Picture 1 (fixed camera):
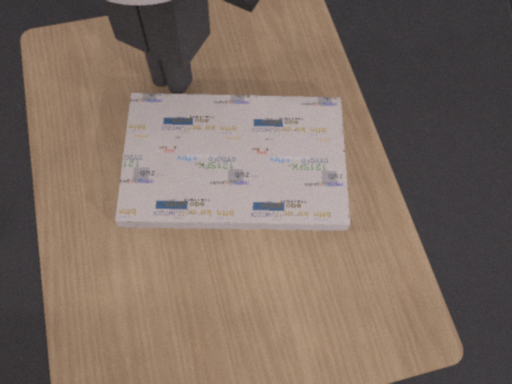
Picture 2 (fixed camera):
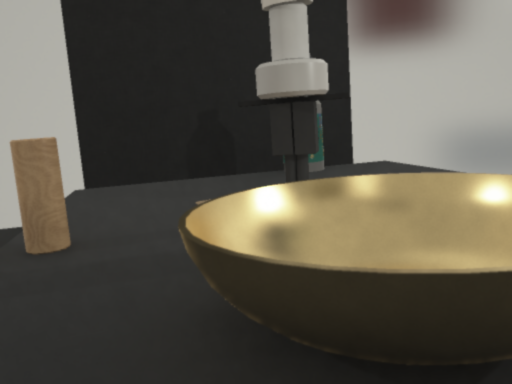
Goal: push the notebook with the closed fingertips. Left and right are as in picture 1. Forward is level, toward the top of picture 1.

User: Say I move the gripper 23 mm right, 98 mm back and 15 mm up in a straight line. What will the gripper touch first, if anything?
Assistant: The notebook
